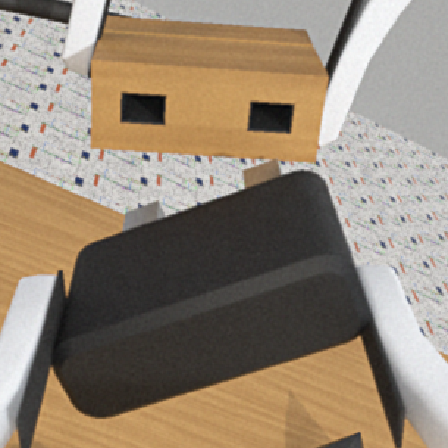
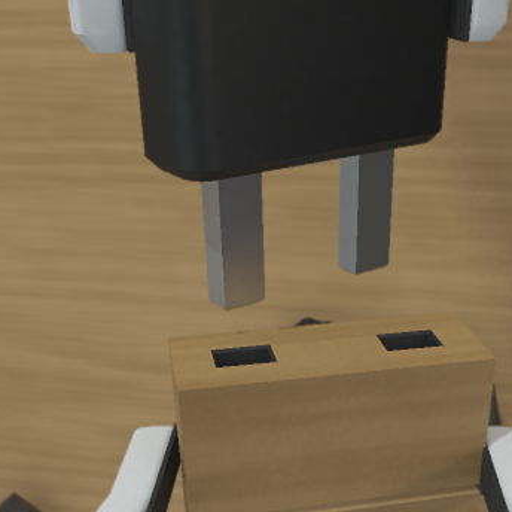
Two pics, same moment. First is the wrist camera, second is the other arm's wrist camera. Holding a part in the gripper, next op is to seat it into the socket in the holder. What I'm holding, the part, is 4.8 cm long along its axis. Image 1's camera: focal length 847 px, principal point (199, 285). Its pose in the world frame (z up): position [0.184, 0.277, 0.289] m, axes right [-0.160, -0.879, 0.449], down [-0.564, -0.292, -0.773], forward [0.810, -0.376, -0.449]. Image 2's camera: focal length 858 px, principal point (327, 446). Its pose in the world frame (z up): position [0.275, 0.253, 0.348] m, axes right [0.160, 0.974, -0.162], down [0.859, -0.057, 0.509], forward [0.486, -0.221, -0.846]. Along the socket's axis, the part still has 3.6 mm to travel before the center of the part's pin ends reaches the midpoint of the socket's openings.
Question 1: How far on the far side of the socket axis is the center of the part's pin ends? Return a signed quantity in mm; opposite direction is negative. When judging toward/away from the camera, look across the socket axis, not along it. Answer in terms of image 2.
13
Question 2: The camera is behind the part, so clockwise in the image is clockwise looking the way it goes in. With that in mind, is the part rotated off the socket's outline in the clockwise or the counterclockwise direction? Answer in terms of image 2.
It's rotated off in the counterclockwise direction.
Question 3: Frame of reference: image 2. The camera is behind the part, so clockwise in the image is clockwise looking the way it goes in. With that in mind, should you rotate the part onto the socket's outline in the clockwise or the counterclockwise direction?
Rotate it in the clockwise direction.
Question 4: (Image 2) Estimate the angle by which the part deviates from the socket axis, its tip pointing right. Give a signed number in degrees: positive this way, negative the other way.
0
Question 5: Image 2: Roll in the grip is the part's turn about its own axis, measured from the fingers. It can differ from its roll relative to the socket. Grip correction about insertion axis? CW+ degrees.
+19°
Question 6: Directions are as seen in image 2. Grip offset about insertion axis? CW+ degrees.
-19°
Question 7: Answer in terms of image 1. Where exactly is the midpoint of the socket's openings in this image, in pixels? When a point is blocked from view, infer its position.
(207, 113)
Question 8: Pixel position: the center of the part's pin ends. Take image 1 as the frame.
(204, 194)
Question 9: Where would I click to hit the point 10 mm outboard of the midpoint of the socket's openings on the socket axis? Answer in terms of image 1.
(208, 133)
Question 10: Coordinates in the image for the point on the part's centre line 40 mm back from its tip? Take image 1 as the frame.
(207, 314)
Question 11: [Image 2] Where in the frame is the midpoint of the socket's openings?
(328, 347)
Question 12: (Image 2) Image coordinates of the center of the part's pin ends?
(303, 284)
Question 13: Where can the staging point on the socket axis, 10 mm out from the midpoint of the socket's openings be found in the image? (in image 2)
(328, 273)
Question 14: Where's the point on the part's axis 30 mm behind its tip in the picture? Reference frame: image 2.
(302, 50)
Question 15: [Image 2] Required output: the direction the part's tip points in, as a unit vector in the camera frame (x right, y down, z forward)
[-0.01, 0.85, 0.52]
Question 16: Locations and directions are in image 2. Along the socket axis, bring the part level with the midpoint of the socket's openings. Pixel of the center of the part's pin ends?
(303, 309)
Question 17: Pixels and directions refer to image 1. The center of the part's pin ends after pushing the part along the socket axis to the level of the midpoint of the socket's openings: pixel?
(203, 185)
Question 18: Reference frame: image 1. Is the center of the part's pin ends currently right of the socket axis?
no
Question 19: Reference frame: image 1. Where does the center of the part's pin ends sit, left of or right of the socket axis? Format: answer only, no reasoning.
left
